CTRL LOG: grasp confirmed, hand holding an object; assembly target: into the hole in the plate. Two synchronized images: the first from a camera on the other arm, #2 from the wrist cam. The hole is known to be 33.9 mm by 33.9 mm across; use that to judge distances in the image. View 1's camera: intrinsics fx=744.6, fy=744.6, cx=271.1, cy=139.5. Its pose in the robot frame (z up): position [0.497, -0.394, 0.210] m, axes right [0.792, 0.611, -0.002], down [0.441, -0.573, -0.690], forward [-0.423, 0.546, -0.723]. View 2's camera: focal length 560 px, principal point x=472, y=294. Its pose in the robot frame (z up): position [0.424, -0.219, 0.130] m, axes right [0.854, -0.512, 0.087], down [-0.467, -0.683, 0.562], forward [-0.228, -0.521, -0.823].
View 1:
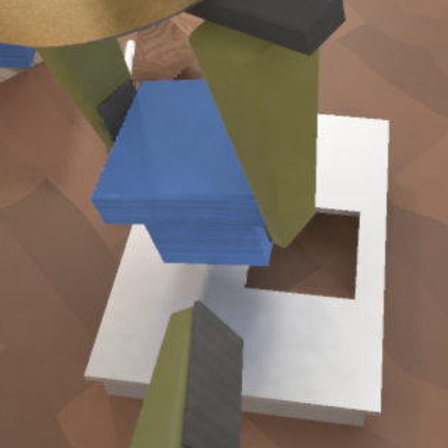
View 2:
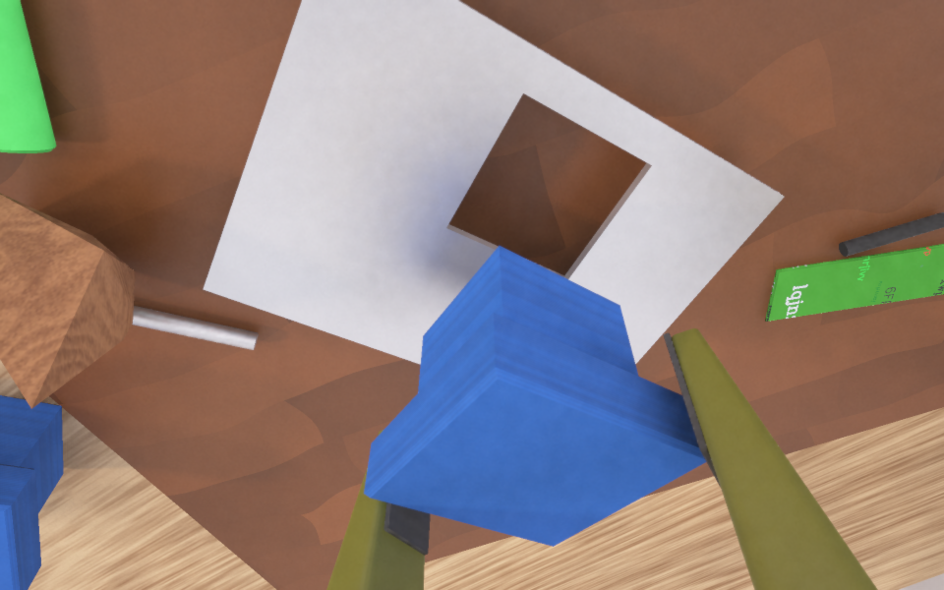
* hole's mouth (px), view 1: x=304, y=248
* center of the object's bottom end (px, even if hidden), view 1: x=227, y=223
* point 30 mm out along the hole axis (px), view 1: x=307, y=187
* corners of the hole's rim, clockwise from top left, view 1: x=259, y=201, x=360, y=211, x=355, y=300, x=243, y=287
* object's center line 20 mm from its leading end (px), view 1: x=210, y=180
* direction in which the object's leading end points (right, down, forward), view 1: [0.20, 0.69, 0.70]
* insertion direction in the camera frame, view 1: [0.00, 0.69, 0.72]
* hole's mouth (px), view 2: x=547, y=197
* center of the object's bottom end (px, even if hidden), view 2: x=518, y=317
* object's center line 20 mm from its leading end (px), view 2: x=524, y=389
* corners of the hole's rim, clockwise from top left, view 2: x=523, y=93, x=652, y=165, x=567, y=281, x=446, y=228
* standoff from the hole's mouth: 14.3 mm
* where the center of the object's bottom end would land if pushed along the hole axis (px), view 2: x=509, y=282
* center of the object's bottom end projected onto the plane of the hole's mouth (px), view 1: x=229, y=250
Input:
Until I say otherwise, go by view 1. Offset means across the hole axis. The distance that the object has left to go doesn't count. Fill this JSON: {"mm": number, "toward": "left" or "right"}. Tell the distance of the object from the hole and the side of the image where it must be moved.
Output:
{"mm": 23.9, "toward": "right"}
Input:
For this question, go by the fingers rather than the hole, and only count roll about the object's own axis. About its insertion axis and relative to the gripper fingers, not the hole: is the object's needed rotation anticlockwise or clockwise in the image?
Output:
clockwise
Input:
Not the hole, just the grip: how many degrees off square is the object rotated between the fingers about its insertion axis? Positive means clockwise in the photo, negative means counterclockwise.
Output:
-29°
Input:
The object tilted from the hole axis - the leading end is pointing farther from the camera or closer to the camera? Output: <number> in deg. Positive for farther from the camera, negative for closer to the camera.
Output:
-1
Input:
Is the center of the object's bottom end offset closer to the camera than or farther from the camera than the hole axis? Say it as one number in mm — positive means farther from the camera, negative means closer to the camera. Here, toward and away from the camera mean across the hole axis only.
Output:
-0.6
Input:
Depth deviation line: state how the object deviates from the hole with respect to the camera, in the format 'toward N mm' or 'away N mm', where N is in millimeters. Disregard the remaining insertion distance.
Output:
toward 0.6 mm
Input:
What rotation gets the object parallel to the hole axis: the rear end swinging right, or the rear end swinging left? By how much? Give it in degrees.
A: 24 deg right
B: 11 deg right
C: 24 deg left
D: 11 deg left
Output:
B
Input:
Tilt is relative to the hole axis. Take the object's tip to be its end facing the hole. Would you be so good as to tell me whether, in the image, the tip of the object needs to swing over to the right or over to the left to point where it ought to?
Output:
It needs to swing 11° over to the left.
